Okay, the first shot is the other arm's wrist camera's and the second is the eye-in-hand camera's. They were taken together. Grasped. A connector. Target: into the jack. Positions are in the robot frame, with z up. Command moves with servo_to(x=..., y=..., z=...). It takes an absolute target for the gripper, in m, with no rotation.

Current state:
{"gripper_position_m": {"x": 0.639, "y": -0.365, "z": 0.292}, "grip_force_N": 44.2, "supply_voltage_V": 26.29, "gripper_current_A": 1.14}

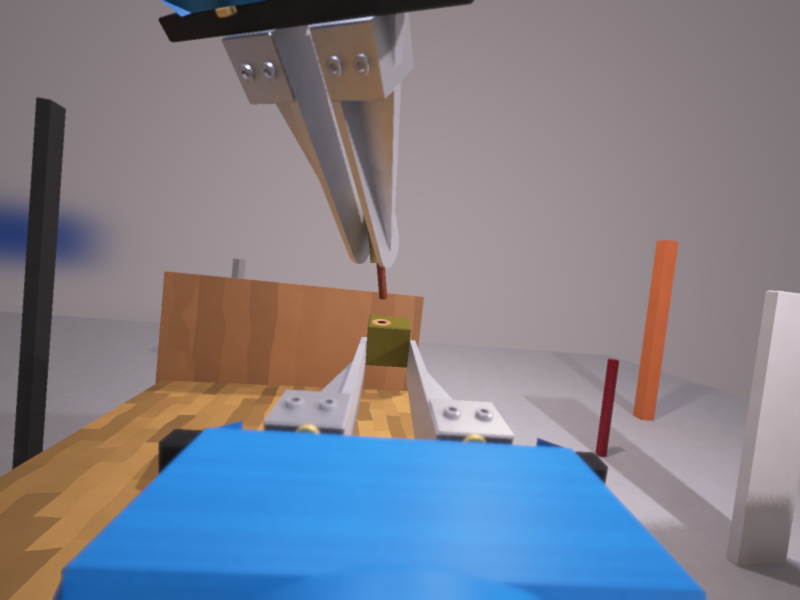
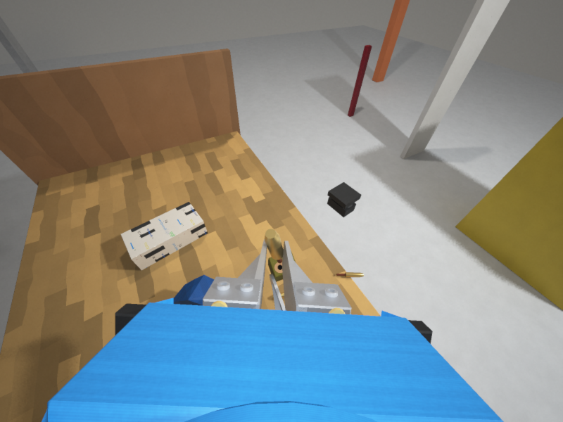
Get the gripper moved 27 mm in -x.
servo_to(x=0.612, y=-0.365, z=0.292)
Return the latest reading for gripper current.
1.14 A
